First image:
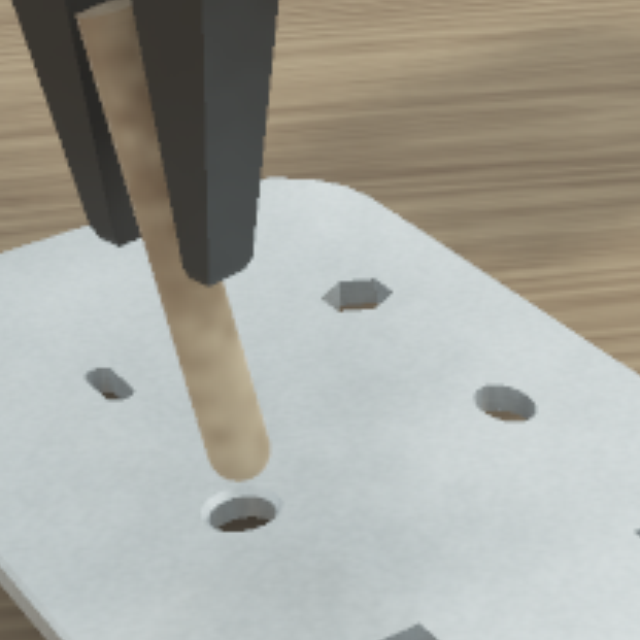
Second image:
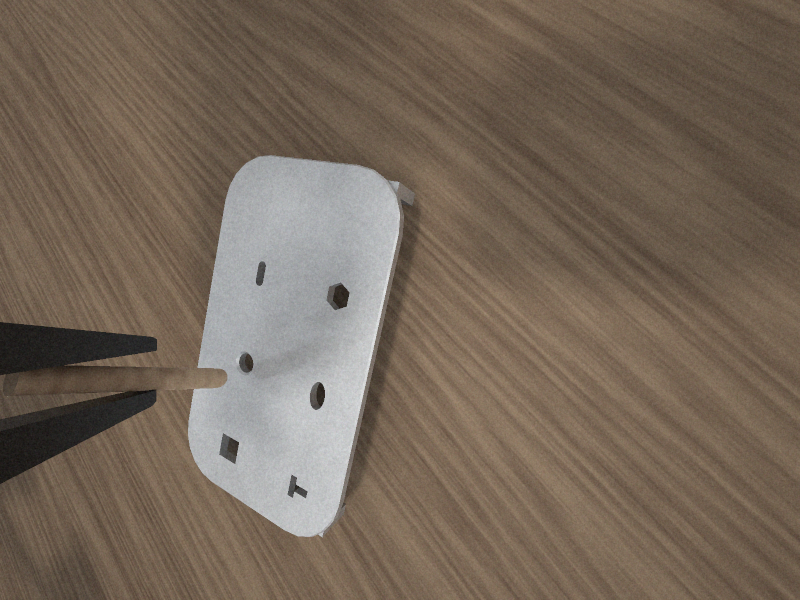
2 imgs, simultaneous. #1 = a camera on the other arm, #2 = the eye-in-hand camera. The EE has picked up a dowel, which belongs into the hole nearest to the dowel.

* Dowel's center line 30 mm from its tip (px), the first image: [134, 94]
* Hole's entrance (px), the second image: [244, 363]
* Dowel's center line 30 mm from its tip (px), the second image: [66, 379]
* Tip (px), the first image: [247, 477]
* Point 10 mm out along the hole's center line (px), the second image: [208, 371]
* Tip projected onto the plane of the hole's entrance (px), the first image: [253, 529]

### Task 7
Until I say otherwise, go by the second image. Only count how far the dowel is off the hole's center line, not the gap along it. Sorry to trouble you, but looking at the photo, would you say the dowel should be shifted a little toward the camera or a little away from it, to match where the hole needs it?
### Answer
toward

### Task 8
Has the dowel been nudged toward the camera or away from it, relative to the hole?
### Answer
Away from it

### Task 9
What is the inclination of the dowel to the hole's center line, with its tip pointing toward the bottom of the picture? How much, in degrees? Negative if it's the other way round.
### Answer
12

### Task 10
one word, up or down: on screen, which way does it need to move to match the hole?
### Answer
up

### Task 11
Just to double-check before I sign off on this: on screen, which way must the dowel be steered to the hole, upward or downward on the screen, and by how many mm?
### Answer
Upward, 2.4 mm
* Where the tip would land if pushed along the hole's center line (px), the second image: [240, 374]
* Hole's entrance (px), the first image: [241, 508]
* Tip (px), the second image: [225, 378]
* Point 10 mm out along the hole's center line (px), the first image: [226, 394]
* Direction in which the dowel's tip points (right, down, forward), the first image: [0.23, 0.94, 0.27]

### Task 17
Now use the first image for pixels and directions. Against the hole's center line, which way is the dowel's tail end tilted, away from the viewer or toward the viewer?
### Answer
Away
